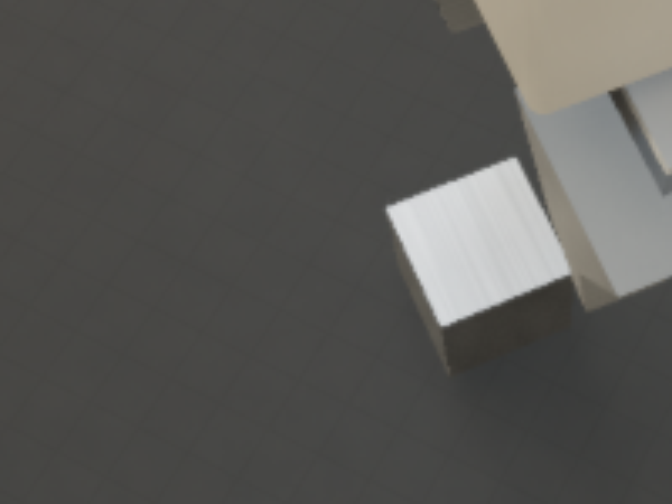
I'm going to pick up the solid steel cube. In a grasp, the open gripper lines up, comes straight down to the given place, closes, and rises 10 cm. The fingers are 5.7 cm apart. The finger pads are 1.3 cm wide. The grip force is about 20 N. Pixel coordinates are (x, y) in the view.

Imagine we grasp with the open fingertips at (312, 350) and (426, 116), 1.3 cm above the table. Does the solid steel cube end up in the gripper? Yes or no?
No
